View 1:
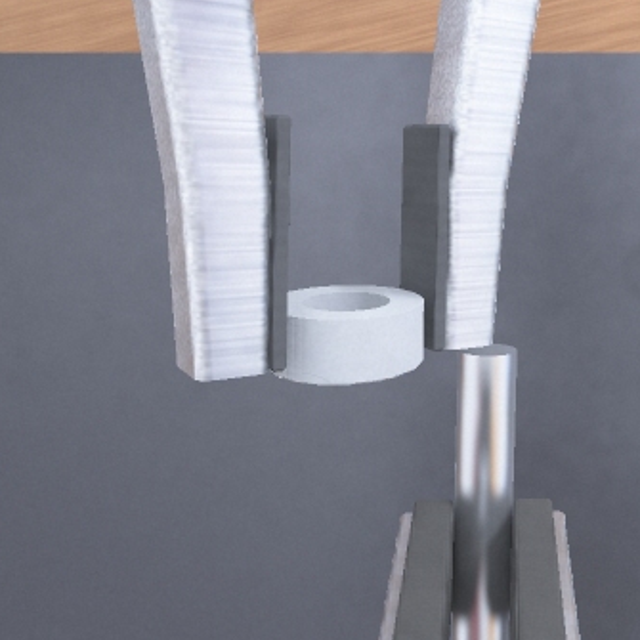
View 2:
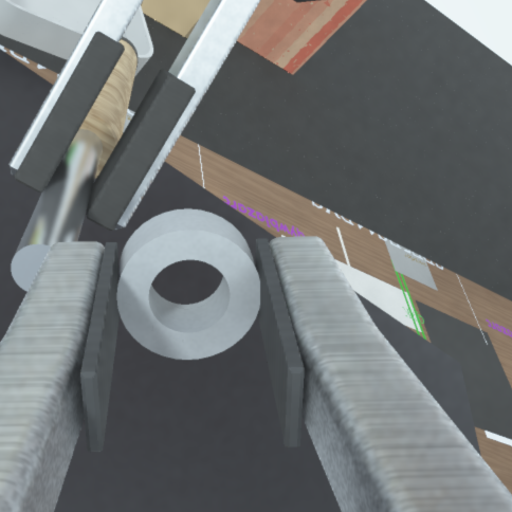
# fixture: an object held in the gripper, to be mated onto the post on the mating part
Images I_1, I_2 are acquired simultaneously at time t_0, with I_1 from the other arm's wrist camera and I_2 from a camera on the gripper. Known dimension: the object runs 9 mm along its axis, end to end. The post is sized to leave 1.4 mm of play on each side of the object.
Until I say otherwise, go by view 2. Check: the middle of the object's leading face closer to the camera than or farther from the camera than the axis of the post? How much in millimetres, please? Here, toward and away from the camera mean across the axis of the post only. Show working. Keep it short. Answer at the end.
View 2: leading end at (186, 270), post at (39, 269)
View 1: leading end at (346, 361), post at (487, 349)
Let g be the gap along the axis, d the offset away from view 2's camera, and s the offset to the right in view 2
s ≈ 22.9 mm
In view 2 it looks -6.9 mm out along the axis: 0.51 g + 0.84 d - 0.17 s = -6.9
In view 1 it looks -1.8 mm out along the axis: 0.98 g + 0.2 d - 0.08 s = -1.8
Solving: g = 0.9 mm, d = -4.1 mm
Final answer: closer, 4.1 mm
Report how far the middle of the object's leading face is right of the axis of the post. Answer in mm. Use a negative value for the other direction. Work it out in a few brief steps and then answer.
Leading end at (186, 270), post at (39, 269)
Gap along the axis ≈ 0.8 mm
Pushed straight on, it lands at (186, 268)
Its miss has a component of 144.1 px right
Scale that way ≈ 6.29 px/mm
Offset = 144.1 / 6.29 = 22.9 mm
Final answer: 22.9
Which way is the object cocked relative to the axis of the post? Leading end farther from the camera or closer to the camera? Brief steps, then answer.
If it were straight, the object would be seen about 29° from end-on
It's seen about 26° from end-on
Its rear end leans 29 - 26 = 3° closer to the camera, so its leading end points farther from the camera
Final answer: farther
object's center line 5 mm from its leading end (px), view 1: (346, 326)
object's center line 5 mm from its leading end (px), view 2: (187, 285)
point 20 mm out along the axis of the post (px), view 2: (13, 343)
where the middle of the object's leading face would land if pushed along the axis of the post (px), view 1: (346, 367)
